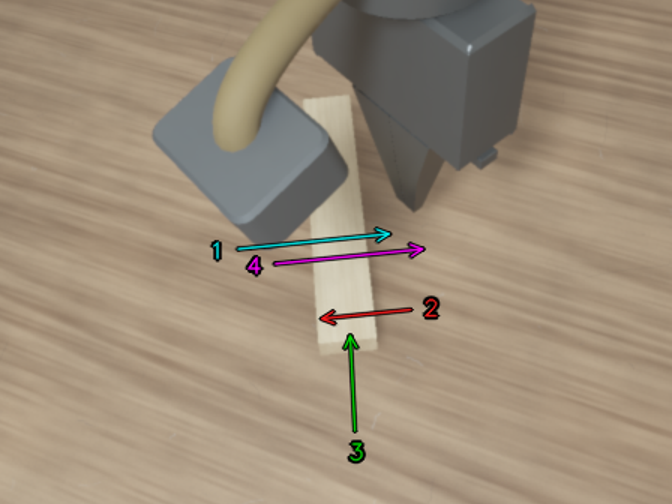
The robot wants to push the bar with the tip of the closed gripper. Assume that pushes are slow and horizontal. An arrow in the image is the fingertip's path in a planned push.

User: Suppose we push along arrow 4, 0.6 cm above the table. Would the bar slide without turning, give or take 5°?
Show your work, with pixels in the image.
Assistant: The push goes from (274, 263) to (422, 249).
In the image, it goes mostly right.
The center of mass is at (336, 212).
The push's line passes below the center of mass.
Pushing right, below the center of mass, turns it counterclockwise.
Answer: No.
